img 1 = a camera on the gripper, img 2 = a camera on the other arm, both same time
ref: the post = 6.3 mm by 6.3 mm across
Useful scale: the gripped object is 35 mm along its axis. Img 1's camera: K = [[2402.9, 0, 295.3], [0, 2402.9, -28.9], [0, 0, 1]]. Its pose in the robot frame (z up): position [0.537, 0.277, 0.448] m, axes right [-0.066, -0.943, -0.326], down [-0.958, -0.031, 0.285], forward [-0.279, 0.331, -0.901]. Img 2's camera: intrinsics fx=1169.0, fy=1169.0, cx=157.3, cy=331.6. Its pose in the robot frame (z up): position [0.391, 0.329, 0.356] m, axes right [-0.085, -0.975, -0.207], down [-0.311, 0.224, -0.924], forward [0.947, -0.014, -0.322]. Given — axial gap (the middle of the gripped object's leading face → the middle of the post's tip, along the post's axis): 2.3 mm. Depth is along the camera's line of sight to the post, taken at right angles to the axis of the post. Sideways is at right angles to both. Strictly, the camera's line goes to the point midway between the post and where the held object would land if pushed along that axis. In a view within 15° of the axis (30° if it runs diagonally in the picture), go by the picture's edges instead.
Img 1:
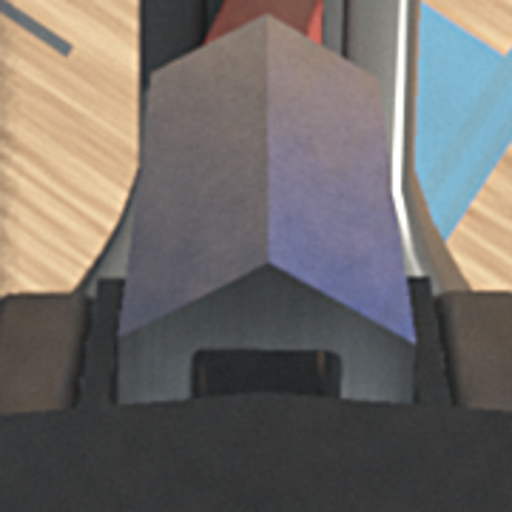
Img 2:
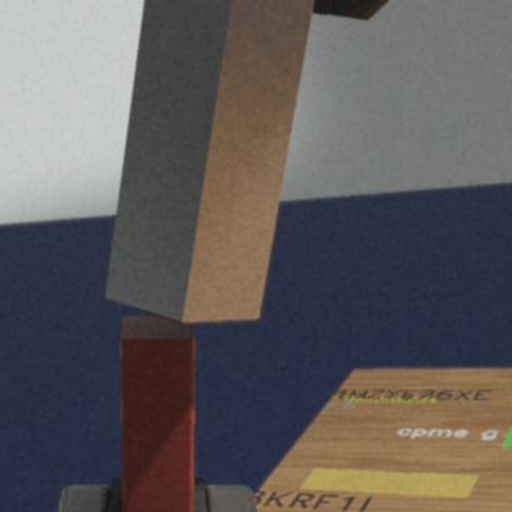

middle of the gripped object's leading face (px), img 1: (263, 135)
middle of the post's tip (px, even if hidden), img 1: (234, 134)
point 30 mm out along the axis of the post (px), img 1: (141, 354)
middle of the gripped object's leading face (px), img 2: (181, 298)
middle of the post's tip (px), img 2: (157, 327)
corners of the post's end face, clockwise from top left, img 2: (122, 316), (193, 316), (195, 338), (120, 338)
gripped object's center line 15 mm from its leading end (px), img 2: (207, 128)
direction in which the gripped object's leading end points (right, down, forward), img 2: [-0.14, 0.94, 0.31]
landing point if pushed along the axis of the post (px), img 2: (181, 323)
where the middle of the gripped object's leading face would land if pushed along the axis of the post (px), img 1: (268, 121)

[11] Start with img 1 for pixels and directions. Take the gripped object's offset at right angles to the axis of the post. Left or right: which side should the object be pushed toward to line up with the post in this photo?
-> left

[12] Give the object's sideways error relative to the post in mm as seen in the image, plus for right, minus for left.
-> +1.6 mm

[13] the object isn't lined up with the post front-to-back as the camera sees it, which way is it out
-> forward, toward the camera

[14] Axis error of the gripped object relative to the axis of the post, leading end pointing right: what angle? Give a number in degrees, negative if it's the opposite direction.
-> -7.5

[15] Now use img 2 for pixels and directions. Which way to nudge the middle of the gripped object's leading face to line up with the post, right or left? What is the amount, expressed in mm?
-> 2.1 mm left

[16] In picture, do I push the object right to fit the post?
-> No
